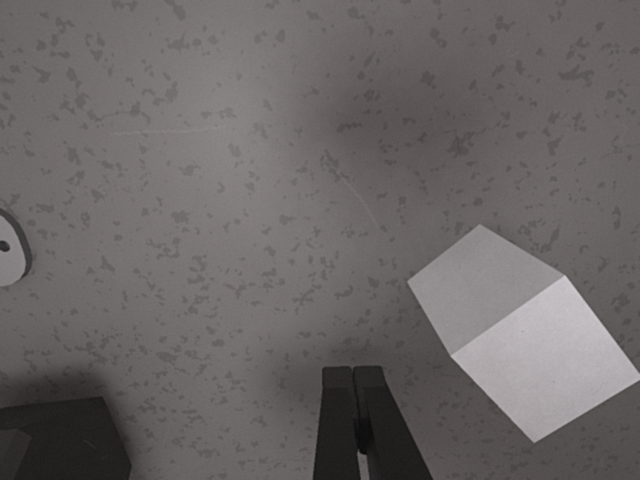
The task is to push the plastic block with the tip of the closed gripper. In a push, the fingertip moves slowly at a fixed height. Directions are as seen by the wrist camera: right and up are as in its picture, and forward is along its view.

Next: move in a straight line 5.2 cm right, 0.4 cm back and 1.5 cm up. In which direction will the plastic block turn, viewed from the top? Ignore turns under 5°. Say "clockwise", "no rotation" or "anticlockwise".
anticlockwise

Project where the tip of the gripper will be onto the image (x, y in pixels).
(514, 343)

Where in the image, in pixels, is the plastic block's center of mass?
(503, 321)

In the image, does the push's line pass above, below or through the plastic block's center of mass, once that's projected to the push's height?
Below it
